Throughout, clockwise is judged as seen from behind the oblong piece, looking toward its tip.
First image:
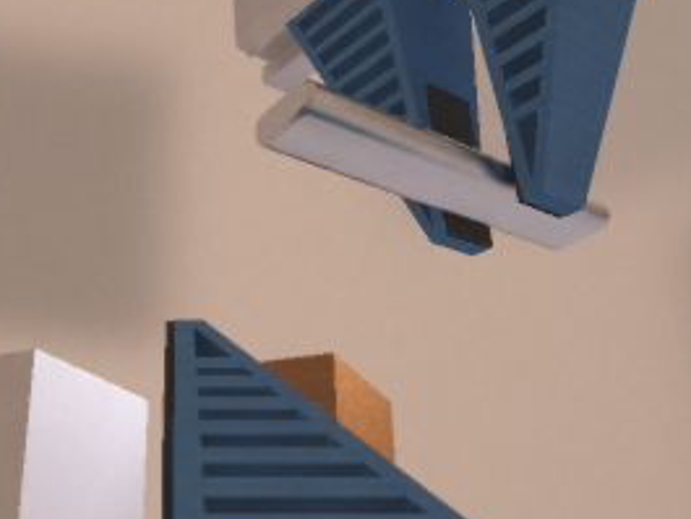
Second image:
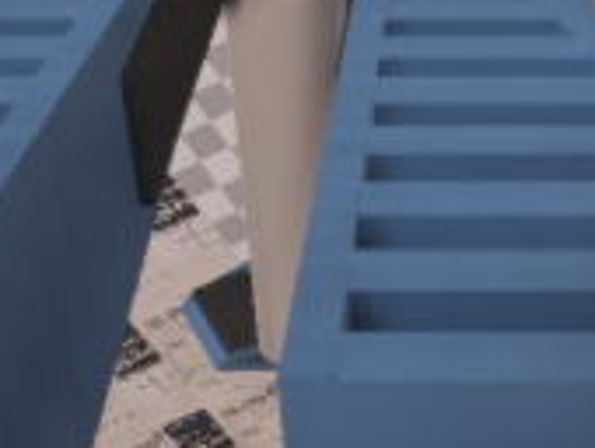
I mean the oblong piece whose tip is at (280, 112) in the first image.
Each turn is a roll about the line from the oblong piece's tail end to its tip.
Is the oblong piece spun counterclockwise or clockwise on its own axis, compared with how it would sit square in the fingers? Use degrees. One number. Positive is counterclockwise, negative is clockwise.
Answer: -4
